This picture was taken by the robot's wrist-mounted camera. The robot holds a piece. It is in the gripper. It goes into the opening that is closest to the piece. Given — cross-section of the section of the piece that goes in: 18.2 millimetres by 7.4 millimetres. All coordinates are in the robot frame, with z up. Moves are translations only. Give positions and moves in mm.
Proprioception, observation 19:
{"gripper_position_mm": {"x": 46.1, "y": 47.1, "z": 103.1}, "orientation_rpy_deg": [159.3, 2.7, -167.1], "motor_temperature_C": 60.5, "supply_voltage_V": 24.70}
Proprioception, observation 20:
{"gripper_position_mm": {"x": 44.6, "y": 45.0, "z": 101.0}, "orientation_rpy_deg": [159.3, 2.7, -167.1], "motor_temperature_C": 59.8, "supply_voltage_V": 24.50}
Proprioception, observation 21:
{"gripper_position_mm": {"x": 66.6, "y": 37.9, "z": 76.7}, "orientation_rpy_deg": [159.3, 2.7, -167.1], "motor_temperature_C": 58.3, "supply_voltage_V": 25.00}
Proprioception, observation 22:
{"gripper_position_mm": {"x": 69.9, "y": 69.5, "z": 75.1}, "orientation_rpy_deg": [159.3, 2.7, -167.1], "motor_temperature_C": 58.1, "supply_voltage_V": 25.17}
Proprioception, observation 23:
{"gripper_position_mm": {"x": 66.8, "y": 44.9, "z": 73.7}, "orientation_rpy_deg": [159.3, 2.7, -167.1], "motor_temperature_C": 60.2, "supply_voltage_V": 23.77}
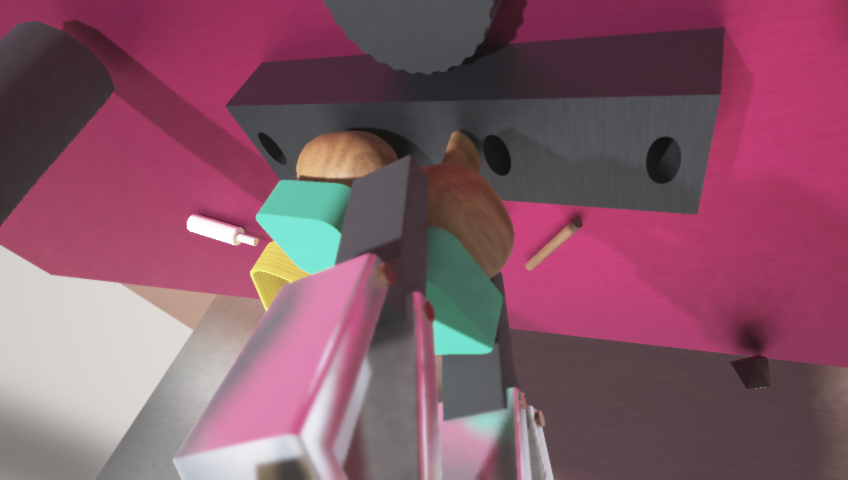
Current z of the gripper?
73.7 mm
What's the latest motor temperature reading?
60.2 C
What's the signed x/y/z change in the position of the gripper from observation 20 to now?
{"x": 22.2, "y": -0.1, "z": -27.3}
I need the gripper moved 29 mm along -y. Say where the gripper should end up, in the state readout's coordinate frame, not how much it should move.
{"x": 66.8, "y": 15.9, "z": 73.7}
